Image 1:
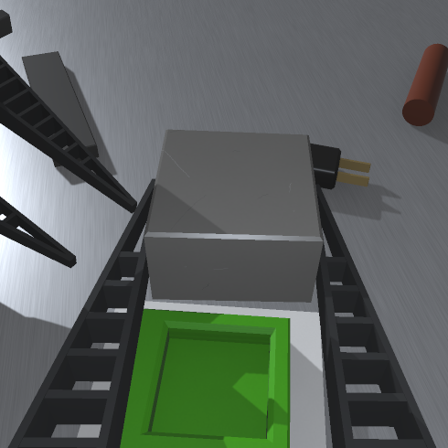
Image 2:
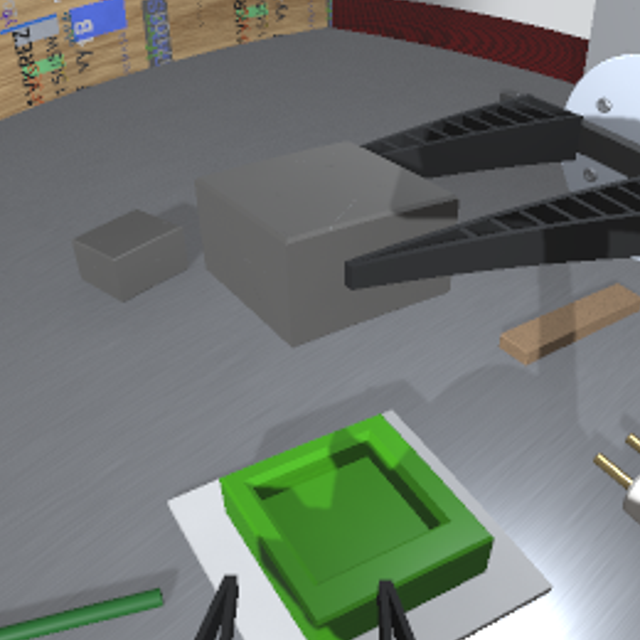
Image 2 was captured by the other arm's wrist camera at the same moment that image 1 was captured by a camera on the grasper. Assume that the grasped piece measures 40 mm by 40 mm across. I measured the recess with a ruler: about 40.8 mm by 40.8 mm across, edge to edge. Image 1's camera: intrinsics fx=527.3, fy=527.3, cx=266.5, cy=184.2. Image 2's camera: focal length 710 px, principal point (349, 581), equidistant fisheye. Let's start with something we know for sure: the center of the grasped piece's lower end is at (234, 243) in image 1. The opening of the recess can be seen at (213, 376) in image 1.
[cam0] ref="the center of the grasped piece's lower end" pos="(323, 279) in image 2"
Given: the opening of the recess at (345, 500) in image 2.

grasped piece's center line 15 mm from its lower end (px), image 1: (235, 205)
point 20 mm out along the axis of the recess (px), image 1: (213, 347)
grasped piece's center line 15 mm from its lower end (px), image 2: (322, 221)
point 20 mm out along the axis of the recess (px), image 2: (345, 451)
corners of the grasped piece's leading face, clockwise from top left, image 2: (210, 271), (347, 228), (444, 293), (293, 347)
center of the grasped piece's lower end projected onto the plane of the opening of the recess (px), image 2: (328, 490)
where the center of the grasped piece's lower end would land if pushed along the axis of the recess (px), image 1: (230, 372)
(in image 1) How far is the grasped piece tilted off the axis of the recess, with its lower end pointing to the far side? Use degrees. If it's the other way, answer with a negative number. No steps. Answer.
0
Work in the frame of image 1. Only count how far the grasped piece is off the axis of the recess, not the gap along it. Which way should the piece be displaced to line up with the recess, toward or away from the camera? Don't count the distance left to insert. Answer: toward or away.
toward
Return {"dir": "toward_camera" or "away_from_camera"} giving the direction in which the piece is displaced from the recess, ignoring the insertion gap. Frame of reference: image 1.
{"dir": "away_from_camera"}
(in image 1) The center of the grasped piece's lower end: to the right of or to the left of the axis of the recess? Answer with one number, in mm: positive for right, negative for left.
5.9
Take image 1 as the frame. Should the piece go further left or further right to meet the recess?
left
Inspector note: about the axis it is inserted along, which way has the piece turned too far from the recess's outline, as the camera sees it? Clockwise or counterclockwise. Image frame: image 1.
counterclockwise
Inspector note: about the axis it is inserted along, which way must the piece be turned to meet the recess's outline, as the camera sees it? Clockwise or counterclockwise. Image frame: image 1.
clockwise
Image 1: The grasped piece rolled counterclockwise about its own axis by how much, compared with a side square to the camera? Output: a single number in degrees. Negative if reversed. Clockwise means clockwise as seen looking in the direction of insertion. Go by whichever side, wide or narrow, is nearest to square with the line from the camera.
0
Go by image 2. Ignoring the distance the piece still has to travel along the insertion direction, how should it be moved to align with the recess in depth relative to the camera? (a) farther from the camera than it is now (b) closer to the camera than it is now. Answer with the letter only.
b
